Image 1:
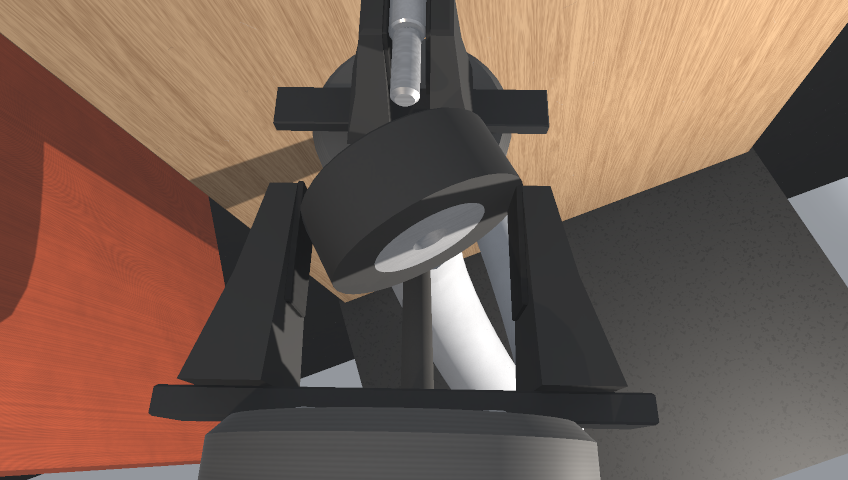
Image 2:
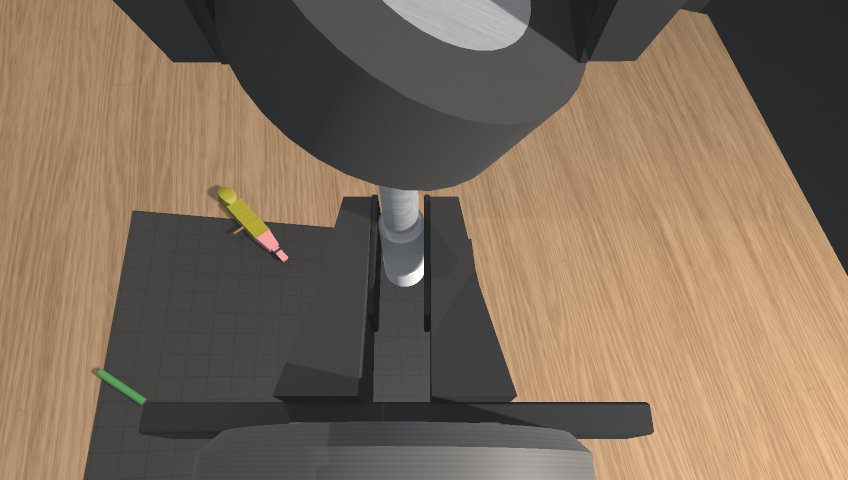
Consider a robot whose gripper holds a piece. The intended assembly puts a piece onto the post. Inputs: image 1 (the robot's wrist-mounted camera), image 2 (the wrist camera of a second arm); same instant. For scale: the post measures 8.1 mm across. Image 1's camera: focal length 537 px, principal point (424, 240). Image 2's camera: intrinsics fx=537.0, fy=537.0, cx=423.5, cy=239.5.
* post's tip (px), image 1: (404, 100)
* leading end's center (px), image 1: (395, 176)
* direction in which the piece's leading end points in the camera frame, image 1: [-0.46, -0.83, 0.31]
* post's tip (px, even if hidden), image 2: (396, 166)
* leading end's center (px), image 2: (381, 48)
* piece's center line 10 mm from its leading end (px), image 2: (410, 2)
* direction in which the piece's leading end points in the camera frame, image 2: [-0.48, 0.36, 0.80]
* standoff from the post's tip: 25.7 mm
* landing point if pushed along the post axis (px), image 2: (390, 147)
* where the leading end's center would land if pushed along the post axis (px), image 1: (398, 89)
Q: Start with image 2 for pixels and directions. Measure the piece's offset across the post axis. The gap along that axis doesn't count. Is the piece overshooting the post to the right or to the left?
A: left
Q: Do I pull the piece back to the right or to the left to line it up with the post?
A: right
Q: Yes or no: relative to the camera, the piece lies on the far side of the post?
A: Yes
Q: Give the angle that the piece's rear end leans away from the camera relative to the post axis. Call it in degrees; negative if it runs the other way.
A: -4.8
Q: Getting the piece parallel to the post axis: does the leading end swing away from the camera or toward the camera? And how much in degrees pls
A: 4.8 degrees toward
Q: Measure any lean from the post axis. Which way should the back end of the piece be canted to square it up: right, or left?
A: It should be canted left.
